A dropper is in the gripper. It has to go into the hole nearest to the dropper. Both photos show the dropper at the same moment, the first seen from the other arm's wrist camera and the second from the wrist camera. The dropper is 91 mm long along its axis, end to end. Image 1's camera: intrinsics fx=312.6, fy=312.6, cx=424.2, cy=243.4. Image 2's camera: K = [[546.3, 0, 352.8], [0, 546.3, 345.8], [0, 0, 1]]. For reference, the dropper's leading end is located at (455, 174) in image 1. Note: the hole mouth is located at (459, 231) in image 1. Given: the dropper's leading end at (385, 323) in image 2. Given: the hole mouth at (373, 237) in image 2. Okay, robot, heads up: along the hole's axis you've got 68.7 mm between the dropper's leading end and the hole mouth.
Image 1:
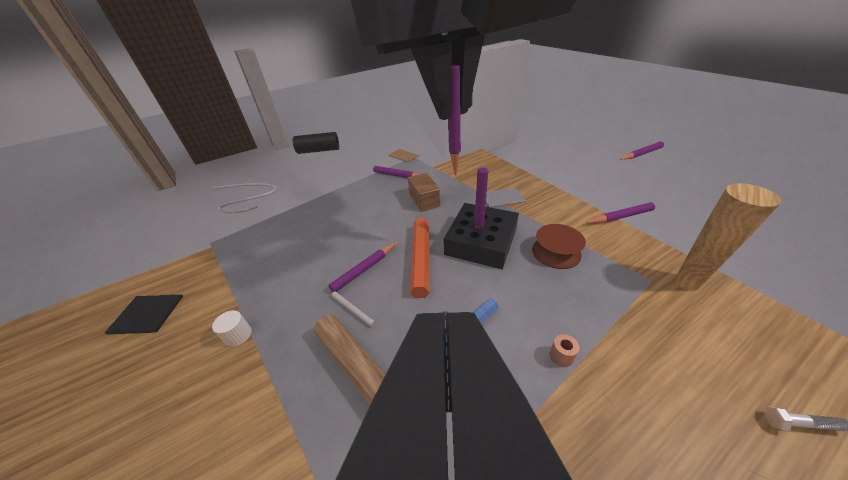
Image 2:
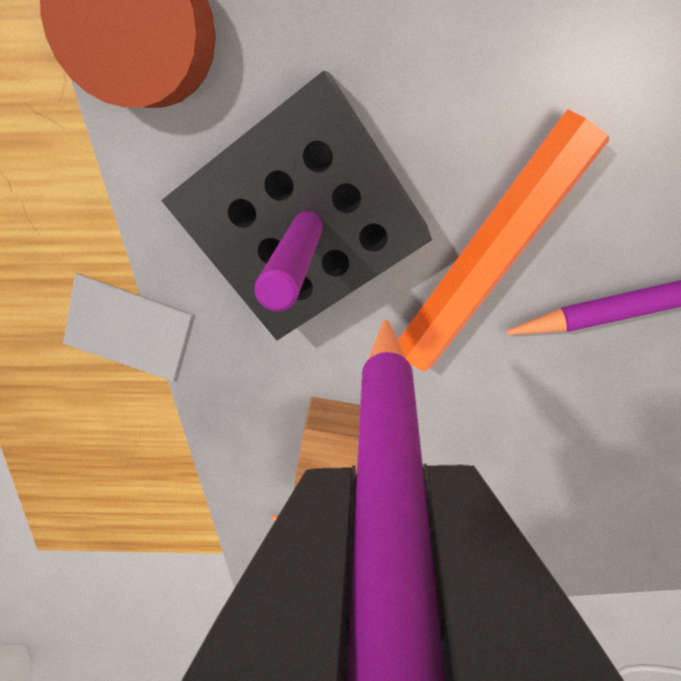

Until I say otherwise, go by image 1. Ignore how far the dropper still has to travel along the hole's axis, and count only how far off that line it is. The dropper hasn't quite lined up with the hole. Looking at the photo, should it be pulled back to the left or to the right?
It should be pulled back to the right.
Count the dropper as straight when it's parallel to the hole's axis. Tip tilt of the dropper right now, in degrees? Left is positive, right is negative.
-1.6°
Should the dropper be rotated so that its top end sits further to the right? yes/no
yes
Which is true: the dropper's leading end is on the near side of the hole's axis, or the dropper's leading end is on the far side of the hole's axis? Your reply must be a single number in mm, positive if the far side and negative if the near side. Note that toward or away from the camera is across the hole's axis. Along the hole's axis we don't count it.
0.9
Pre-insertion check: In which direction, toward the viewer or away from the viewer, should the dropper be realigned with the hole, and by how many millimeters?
Toward the viewer, 0.9 mm
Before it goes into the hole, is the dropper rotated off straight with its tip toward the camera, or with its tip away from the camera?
It's rotated with its tip toward the camera.
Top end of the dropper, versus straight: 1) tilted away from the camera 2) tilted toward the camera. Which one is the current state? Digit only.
1
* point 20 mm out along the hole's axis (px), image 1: (460, 216)
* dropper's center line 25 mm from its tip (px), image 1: (454, 149)
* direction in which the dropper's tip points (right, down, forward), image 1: [0.09, 0.77, 0.63]
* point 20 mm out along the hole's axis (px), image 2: (373, 253)
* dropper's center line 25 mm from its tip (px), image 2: (387, 377)
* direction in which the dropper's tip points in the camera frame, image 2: [0.04, -0.48, 0.88]
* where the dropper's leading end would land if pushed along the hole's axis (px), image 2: (383, 247)
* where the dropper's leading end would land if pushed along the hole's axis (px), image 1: (455, 230)
